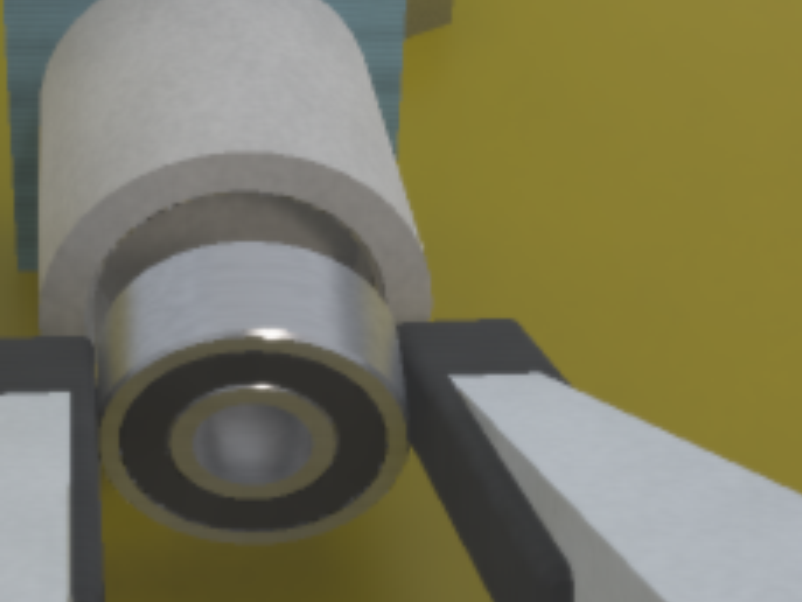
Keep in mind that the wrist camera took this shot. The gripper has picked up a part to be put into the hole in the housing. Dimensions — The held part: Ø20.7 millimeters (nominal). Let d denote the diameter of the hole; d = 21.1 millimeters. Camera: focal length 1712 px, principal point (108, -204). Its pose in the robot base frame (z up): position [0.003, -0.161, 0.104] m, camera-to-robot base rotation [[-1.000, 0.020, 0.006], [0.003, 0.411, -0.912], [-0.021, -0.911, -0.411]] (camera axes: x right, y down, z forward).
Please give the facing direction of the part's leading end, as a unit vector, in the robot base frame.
[-0.04, -0.99, 0.10]
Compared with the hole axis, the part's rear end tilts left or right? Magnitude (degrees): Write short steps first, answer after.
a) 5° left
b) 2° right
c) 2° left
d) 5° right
Leading end at (248, 351)
10 mm back along its center line: (254, 472)
If it were straight, that would be at (264, 461)
The difference has a component of 12.3 px left
At about 15.56 px/mm, that's 12.3 / 15.56 = 0.8 mm
Its rear end leans asin(0.8 / 10) = 5° that way, so its leading end points right
Answer: a
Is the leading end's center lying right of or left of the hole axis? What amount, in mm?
0.5 mm right
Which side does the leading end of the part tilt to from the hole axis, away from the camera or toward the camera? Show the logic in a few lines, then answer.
If it were straight, the part would be seen about 43° from end-on
It's seen about 48° from end-on
Its rear end leans 48 - 43 = 5° away from the camera, so its leading end points toward the camera
Answer: toward
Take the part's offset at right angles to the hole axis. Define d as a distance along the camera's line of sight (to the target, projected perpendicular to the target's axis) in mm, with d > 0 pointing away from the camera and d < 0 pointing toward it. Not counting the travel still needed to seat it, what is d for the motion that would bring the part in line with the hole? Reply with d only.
2.4
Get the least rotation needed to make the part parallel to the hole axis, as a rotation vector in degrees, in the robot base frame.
[6, 0, 4]
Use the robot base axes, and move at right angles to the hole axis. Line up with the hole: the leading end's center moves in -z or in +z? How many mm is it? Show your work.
Move right ≈ -0.5 mm, along [-0.99, -0.03, 0.13]
Move away from the camera ≈ 2.4 mm, along [-0.13, 0.00, -0.99]
z: -0.5 × 0.13 + 2.4 × -0.99 = -2.4 mm
Answer: 2.4 mm -z
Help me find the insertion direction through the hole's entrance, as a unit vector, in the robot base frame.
[0.03, -1.00, 0.00]
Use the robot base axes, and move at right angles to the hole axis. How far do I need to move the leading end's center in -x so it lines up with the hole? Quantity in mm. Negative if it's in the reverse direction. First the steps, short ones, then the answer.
Move right ≈ -0.5 mm, along [-0.99, -0.03, 0.13]
Move away from the camera ≈ 2.4 mm, along [-0.13, 0.00, -0.99]
x: -0.5 × -0.99 + 2.4 × -0.13 = 0.2 mm
Answer: -0.2
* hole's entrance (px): (235, 314)
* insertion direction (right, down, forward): [-0.03, -0.41, 0.91]
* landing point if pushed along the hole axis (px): (238, 287)
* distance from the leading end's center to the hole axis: 2.5 mm
